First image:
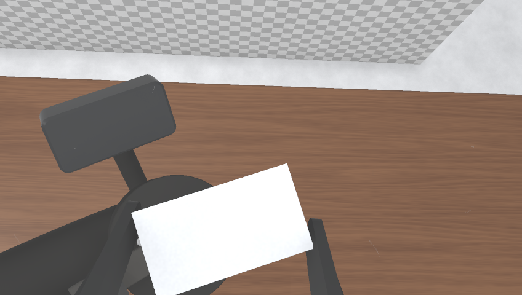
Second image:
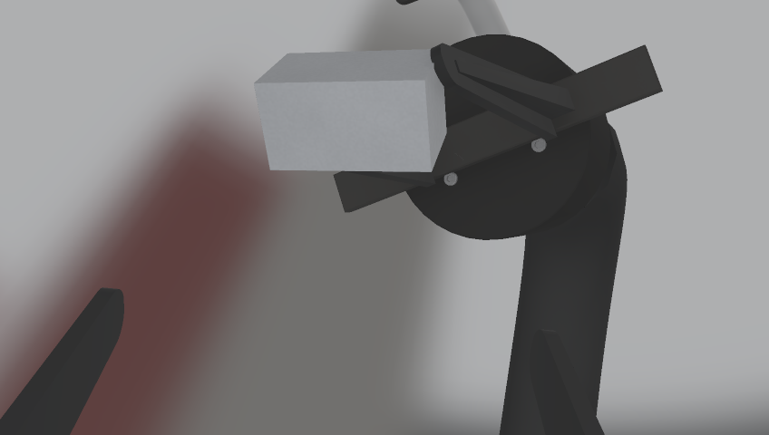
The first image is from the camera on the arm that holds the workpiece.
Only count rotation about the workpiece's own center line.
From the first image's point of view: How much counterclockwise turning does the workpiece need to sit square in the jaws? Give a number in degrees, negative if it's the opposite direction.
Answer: -23

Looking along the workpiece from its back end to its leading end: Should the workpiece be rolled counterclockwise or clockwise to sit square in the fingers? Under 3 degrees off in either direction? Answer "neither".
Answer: clockwise
